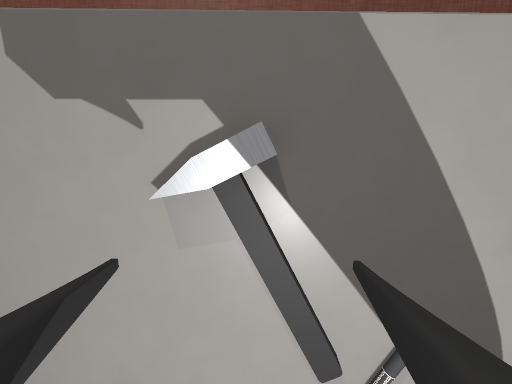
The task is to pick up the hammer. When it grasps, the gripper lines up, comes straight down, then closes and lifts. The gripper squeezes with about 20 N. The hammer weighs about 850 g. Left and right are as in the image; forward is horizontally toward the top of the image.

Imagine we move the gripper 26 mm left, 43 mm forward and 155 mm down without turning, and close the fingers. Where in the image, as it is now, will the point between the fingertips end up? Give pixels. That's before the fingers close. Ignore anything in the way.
(219, 144)

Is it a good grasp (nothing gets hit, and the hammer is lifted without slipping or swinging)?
No.
